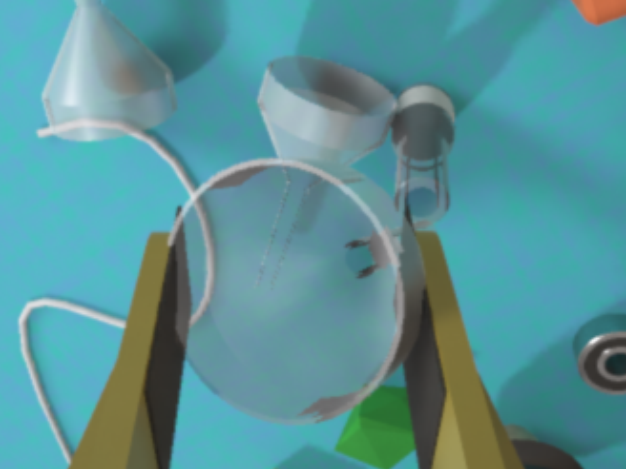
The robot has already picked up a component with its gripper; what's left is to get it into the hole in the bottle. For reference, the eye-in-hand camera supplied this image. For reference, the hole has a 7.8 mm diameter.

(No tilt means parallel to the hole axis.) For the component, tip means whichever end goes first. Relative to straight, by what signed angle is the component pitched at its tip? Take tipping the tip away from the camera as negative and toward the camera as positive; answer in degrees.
-22°
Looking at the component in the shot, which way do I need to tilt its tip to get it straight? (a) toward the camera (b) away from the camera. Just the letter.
a
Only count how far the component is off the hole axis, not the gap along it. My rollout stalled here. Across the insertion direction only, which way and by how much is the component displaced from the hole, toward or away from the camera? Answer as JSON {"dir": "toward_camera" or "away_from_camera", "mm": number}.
{"dir": "away_from_camera", "mm": 3.2}
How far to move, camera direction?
3.2 mm toward the camera.
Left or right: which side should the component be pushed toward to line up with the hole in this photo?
left
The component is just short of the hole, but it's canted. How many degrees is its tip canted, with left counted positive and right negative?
-16°
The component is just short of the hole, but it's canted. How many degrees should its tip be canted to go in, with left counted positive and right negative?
+16°
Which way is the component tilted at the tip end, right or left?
Right
